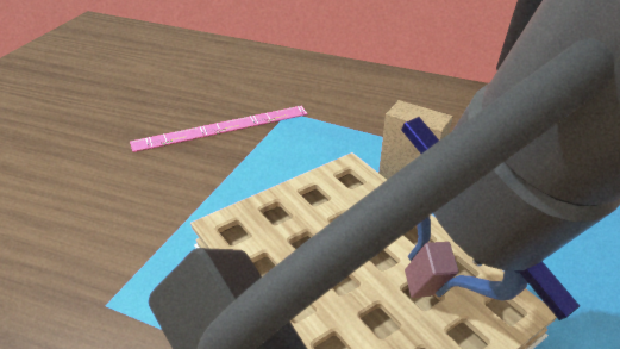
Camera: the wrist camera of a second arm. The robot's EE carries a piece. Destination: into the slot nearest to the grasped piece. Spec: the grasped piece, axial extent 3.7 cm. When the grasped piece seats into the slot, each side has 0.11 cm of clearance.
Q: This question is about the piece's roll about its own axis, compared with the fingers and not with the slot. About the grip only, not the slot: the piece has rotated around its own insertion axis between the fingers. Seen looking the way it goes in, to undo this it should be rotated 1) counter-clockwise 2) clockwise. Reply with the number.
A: 1
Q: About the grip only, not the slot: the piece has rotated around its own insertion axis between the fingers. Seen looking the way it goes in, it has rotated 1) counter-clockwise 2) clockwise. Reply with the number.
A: 2
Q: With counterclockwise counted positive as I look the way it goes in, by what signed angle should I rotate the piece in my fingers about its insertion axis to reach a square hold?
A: 25°
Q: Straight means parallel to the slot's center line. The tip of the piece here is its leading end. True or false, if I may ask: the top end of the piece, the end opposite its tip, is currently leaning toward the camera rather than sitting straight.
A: True
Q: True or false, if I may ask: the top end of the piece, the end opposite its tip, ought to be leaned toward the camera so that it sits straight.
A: False
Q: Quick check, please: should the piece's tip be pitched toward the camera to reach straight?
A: Yes
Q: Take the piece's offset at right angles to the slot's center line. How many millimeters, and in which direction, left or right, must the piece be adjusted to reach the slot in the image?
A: 4 mm, right
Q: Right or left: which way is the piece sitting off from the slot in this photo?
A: left
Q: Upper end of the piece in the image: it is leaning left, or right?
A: right
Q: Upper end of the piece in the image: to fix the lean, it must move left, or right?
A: left
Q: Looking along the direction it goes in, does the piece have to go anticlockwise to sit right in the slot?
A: Yes
